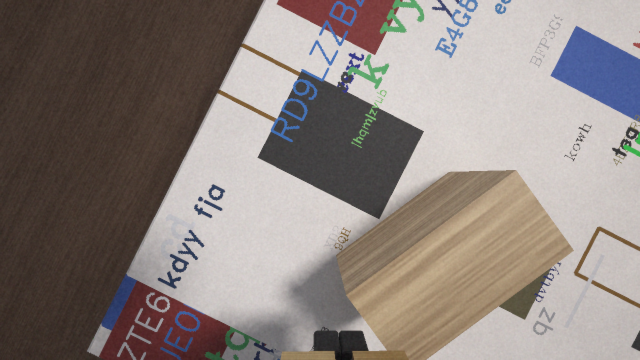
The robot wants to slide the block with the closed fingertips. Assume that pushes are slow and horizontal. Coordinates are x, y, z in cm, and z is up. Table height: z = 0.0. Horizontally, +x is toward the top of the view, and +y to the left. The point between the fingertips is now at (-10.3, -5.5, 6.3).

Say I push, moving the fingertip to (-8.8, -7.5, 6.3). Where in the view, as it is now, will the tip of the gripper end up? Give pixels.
(384, 322)

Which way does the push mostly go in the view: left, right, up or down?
right

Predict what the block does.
It slides along with almost no turn.
